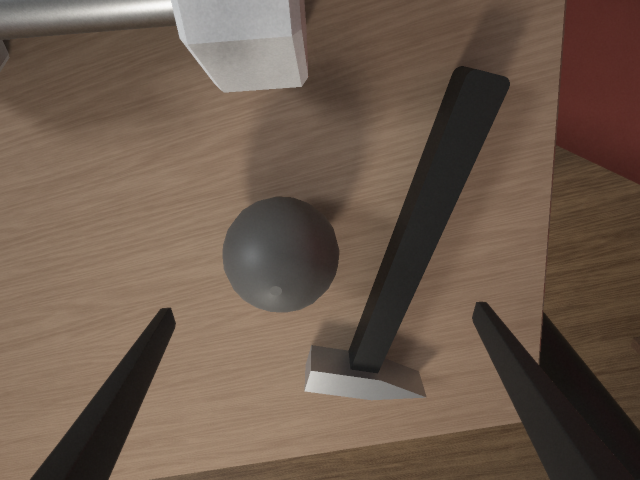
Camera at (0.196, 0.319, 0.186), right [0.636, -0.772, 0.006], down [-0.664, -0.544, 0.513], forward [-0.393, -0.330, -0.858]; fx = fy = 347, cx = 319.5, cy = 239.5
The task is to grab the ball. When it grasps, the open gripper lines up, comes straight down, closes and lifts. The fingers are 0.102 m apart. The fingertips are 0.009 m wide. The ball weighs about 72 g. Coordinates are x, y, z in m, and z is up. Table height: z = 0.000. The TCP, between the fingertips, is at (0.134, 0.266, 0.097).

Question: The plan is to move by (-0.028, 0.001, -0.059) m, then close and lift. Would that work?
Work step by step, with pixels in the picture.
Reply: Open fingertips: (186, 265) and (384, 261)
Their height above the table: 0.038 m
Way in: clear.
The fingers overlap it by 0.023 m from their tips.
Width at the pads: 0.058 m
Once gripped, the pads press on it about 10° from head-on.
Weight: about 72 g
Center of mass: (281, 254), 0.002 m horizontally from the middle of where it's gripped
The pads can hold that.
Answer: Yes
